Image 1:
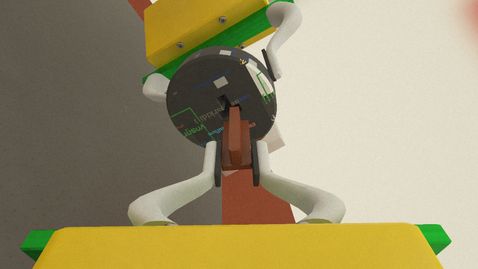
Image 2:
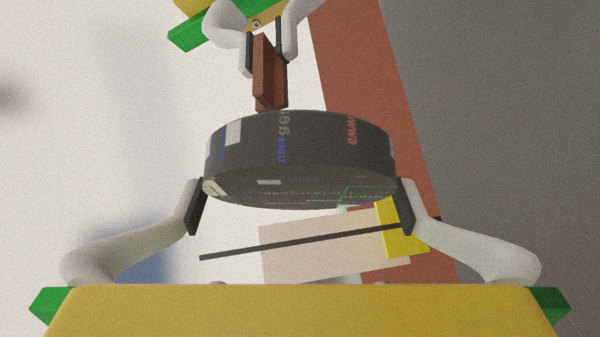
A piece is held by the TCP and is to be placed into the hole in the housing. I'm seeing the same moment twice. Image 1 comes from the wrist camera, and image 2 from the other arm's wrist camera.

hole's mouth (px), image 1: [226, 106]
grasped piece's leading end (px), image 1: [235, 116]
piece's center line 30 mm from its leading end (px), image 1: [235, 159]
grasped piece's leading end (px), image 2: [266, 104]
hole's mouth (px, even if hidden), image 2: [287, 149]
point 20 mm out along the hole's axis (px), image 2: [288, 101]
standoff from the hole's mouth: 18 mm
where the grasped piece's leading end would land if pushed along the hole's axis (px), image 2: [264, 149]
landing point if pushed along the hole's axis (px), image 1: [238, 99]
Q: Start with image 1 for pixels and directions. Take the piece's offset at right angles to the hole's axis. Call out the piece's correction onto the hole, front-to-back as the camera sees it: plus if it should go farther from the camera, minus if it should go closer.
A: +6 mm
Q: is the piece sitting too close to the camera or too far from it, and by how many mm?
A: too close to the camera, 6 mm
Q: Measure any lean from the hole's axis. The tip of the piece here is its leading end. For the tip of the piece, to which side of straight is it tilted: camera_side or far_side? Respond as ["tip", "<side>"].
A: ["tip", "camera_side"]
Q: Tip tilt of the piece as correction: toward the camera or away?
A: As correction, the tip should be tilted 2.8° away from the camera.
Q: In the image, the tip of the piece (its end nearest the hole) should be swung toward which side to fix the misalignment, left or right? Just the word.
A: right
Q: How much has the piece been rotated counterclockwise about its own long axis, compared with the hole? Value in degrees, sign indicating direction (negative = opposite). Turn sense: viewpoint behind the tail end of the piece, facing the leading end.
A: -23.8
